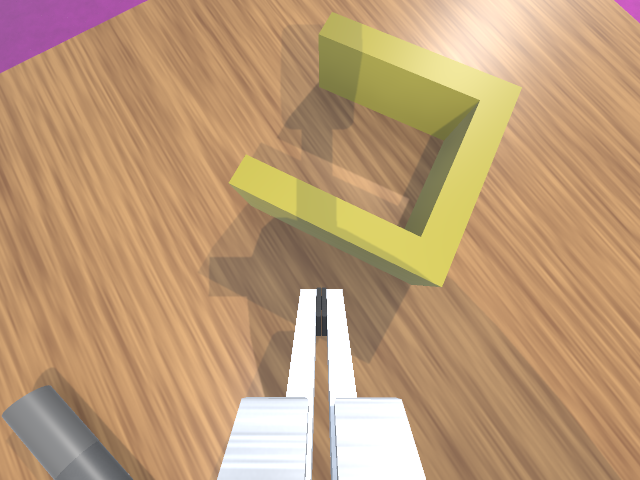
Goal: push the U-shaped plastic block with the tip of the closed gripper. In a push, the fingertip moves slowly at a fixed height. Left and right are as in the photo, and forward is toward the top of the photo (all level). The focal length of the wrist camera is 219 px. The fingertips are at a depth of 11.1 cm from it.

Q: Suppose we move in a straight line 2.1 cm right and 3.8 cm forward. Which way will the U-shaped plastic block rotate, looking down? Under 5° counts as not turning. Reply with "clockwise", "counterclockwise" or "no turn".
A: no turn
